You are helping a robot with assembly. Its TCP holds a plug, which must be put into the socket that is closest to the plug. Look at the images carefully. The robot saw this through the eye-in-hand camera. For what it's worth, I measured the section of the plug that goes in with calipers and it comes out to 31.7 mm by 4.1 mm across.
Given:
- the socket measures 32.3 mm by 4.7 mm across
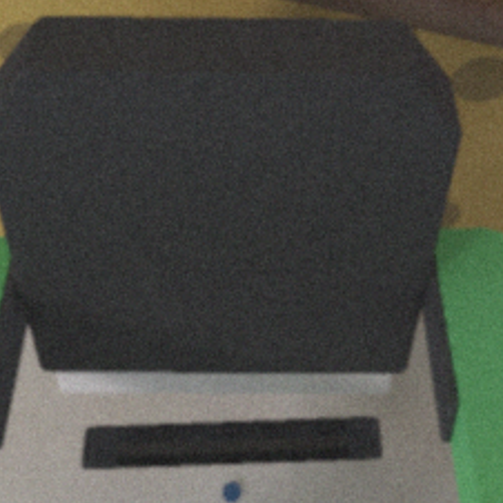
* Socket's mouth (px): (232, 442)
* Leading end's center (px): (225, 374)
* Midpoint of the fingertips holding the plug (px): (224, 249)
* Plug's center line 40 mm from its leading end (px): (221, 97)
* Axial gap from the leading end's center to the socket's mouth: 14.6 mm
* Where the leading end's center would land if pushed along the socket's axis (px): (232, 443)
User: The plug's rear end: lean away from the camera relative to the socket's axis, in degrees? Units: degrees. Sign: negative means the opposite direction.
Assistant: -1
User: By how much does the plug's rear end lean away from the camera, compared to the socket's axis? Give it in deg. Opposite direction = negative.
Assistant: -1
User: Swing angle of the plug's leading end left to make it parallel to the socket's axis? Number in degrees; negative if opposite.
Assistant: -2
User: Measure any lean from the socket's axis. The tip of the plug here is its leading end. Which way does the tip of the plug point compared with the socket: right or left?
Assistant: Left
